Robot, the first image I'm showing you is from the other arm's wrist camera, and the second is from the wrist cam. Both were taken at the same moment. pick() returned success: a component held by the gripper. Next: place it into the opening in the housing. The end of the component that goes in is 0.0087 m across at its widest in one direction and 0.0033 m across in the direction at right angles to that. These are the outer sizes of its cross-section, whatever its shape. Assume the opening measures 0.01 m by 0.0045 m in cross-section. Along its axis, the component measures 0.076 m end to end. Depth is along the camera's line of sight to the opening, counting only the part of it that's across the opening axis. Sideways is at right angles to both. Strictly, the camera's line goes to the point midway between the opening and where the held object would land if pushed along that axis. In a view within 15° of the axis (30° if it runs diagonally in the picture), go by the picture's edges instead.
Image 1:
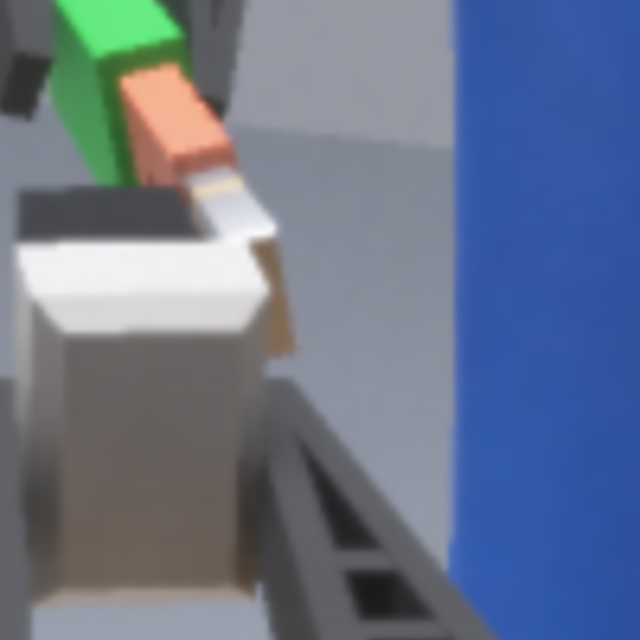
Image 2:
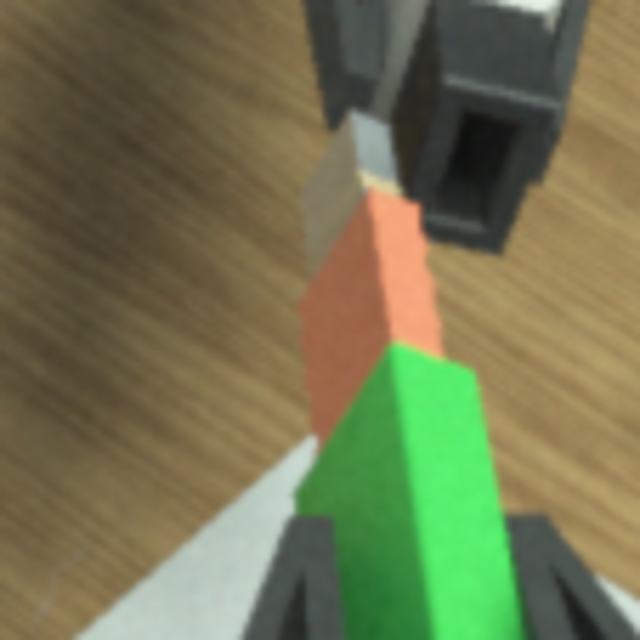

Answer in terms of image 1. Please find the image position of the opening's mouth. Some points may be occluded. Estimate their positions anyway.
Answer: [93, 302]
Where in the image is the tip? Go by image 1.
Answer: [262, 298]
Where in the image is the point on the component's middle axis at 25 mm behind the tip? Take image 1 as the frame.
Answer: [186, 185]
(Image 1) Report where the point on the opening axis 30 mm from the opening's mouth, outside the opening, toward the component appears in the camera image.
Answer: [45, 167]
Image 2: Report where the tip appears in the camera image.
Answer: [342, 158]
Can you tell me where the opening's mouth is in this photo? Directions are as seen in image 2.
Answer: [473, 171]
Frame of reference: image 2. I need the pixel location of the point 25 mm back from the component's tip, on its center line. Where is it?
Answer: [369, 344]
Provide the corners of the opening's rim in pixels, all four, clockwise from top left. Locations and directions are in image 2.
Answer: [465, 113], [518, 126], [481, 227], [429, 215]
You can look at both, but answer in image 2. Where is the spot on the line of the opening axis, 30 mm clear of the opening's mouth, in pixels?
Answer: [501, 393]
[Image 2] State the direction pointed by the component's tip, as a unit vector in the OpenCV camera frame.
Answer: [-0.09, -0.65, 0.75]
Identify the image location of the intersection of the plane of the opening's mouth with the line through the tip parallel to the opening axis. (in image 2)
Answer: [342, 147]
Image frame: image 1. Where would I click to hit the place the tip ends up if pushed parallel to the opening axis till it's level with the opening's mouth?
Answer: [266, 306]
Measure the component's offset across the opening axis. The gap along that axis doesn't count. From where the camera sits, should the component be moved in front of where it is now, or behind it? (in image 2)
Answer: behind
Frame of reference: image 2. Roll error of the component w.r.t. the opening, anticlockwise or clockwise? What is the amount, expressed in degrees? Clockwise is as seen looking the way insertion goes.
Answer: 12° clockwise
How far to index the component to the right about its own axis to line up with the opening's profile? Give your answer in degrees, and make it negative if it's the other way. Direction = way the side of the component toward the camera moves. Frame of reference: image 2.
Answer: -12
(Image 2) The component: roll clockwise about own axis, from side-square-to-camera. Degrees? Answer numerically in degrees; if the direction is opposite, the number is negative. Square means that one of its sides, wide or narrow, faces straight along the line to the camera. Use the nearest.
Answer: 35
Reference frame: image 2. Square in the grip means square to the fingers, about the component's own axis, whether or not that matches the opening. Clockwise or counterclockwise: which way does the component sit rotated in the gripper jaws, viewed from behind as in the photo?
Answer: Clockwise
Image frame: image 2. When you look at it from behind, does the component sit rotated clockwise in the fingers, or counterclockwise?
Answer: clockwise
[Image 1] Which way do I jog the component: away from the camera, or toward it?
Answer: toward
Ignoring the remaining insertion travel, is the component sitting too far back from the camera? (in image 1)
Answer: Yes.
